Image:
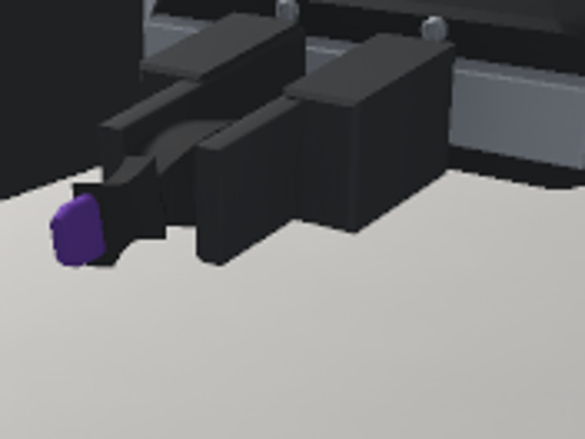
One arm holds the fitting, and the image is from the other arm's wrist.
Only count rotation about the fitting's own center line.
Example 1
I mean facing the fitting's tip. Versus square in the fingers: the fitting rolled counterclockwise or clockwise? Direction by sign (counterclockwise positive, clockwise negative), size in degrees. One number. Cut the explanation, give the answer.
+10
